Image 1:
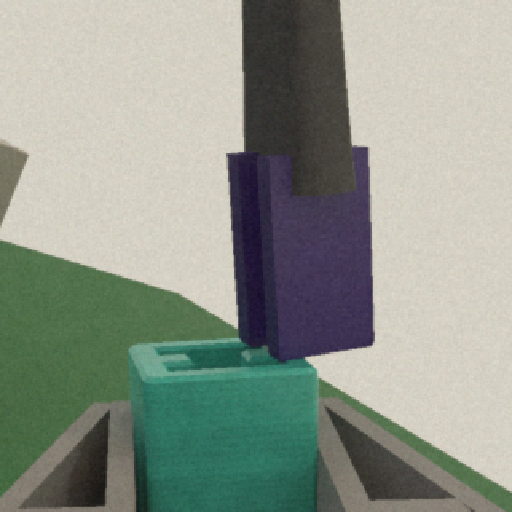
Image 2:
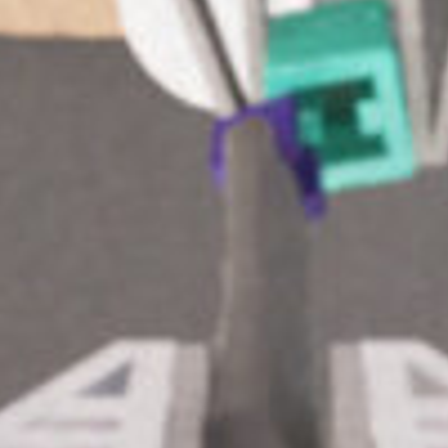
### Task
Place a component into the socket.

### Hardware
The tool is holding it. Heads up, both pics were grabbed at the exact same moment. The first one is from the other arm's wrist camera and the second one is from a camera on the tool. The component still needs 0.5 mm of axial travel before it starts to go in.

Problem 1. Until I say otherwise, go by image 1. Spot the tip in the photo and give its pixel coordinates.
[305, 344]
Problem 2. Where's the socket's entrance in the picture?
[218, 355]
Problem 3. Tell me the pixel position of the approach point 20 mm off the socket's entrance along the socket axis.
[212, 111]
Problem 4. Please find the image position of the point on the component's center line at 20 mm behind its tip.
[293, 102]
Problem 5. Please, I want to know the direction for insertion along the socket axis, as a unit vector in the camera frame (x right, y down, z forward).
[0.04, 0.96, 0.27]
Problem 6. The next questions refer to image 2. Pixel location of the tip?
[268, 139]
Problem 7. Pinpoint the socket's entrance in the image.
[338, 124]
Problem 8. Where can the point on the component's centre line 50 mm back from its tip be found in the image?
[268, 341]
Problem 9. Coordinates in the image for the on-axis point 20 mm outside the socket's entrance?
[337, 195]
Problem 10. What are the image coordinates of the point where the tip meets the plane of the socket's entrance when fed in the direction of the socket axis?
[269, 138]
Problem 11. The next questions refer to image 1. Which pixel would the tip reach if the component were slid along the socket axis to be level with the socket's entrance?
[305, 349]
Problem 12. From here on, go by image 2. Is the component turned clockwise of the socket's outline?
No.
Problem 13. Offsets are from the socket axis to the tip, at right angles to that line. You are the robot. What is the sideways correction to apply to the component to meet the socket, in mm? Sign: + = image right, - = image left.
+7 mm
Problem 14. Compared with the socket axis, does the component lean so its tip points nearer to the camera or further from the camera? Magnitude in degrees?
Further, 2 degrees
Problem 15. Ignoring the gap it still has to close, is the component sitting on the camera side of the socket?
No
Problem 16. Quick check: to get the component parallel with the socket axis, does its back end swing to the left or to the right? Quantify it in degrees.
Left, 3 degrees
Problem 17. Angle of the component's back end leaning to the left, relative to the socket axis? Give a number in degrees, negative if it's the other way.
-3
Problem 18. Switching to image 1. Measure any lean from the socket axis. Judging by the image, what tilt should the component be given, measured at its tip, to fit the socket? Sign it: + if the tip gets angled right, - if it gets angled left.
-3°
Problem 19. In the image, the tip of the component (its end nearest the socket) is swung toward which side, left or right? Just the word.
right
